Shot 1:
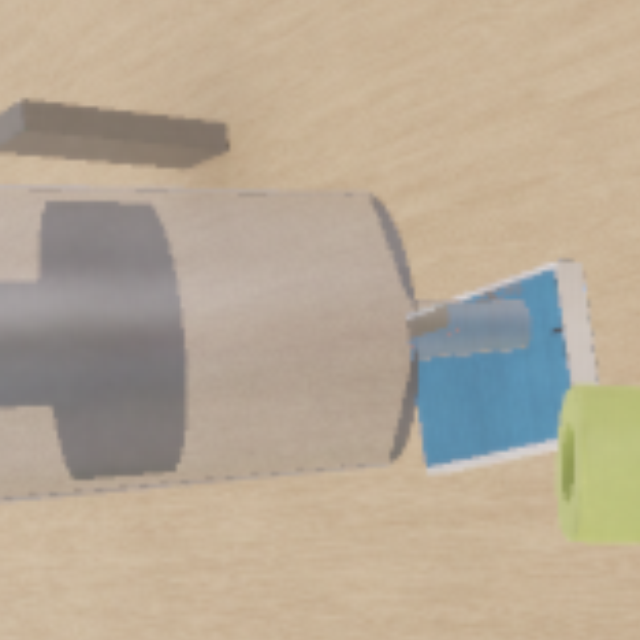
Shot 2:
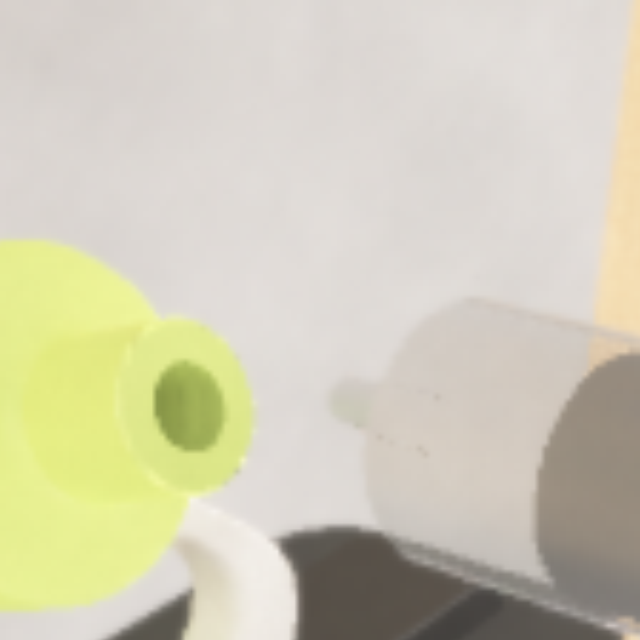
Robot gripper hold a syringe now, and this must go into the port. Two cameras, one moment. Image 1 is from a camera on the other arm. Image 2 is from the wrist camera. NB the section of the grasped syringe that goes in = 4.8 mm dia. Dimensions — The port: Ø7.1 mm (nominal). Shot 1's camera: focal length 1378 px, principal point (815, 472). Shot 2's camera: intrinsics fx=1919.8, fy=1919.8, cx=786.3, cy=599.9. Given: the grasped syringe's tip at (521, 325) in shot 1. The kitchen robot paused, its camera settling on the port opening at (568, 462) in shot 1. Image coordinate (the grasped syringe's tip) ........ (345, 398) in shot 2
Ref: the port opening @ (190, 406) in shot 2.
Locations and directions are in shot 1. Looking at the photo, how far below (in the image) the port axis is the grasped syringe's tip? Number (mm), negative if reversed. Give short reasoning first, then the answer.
Tip at (521, 325), port at (568, 462)
Gap along the axis ≈ 4.8 mm
Pushed straight in, it lands at (579, 328)
Its miss has a component of 134.4 px toward the top of the picture
Scale that way ≈ 11.67 px/mm
Offset = 134.4 / 11.67 = 11.5 mm
Final answer: -11.5
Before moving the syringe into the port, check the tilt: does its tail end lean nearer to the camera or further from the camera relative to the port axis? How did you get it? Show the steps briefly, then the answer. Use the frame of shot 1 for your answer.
If it were straight, the syringe would be seen about 83° from end-on
It's seen about 66° from end-on
Its tail end leans 83 - 66 = 17° nearer to the camera, so its tip points further from the camera
Final answer: Nearer
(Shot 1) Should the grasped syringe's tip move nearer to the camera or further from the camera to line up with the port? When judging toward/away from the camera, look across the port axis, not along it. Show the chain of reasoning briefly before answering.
Shot 1: tip at (521, 325), port at (568, 462)
Shot 2: tip at (345, 398), port at (190, 406)
Let g be the gap along the axis, d the offset away from shot 1's camera, and s the offset downward in shot 1
s ≈ -11.5 mm
In shot 1 it looks 4.1 mm out along the axis: 0.99 g + 0.16 d + 0.01 s = 4.1
In shot 2 it looks 0.9 mm across the axis (down is positive): -0.98 d + 0.2 s = 0.9
Solving: g = 4.8 mm, d = -3.3 mm
Final answer: Further
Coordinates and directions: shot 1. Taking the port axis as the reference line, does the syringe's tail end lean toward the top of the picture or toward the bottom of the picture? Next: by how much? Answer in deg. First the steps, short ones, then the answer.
Tip at (521, 325)
30 mm back along its center line: (125, 340)
If it were straight, that would be at (121, 300)
The difference has a component of 43.2 px toward the bottom of the picture
At about 13.68 px/mm, that's 43.2 / 13.68 = 3.2 mm
Its tail end leans asin(3.2 / 30) = 6° that way, so its tip points toward the top of the picture
Final answer: Down, 6°
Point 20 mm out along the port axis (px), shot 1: (324, 455)
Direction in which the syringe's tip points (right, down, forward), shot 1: [0.81, -0.10, 0.58]
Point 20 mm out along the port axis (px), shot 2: (384, 381)
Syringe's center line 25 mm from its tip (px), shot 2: (586, 469)
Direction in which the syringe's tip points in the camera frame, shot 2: [-0.83, -0.26, 0.49]
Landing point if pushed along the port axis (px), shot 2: (302, 404)
